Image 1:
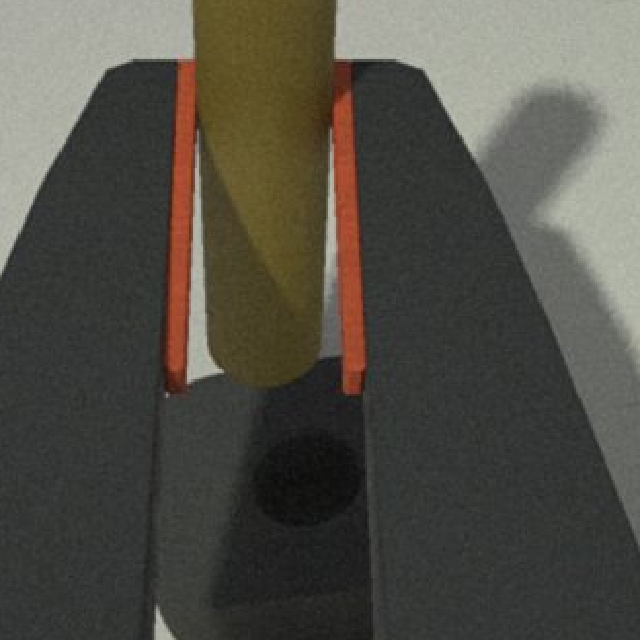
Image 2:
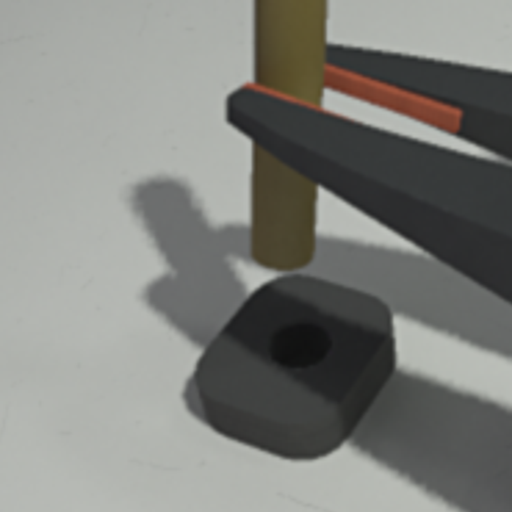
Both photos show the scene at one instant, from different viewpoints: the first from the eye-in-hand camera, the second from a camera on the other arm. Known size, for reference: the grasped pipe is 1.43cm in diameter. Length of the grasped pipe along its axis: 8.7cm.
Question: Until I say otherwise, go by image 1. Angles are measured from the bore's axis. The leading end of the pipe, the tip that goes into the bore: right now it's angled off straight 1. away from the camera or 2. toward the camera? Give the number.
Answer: 1
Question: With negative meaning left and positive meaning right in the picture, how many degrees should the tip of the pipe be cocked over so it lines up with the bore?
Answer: 9°
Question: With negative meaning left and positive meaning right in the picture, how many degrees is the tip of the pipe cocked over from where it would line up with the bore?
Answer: -9°
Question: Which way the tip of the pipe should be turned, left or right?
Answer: It should be turned to the right.
